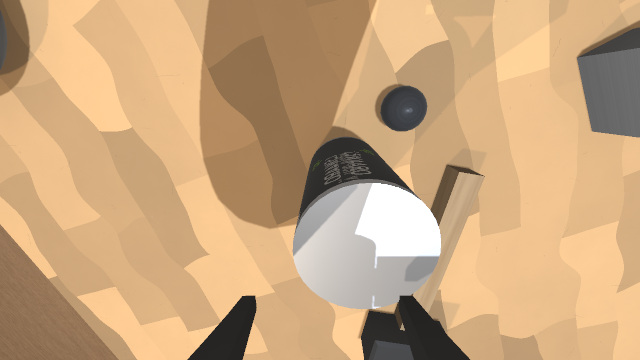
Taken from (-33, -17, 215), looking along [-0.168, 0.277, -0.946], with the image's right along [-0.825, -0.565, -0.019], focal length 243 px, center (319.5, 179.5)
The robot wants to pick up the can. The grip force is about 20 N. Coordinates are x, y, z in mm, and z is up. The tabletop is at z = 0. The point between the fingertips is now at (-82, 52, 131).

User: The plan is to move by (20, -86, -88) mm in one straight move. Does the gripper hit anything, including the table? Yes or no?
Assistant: Yes

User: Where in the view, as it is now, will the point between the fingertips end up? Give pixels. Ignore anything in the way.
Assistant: (374, 101)
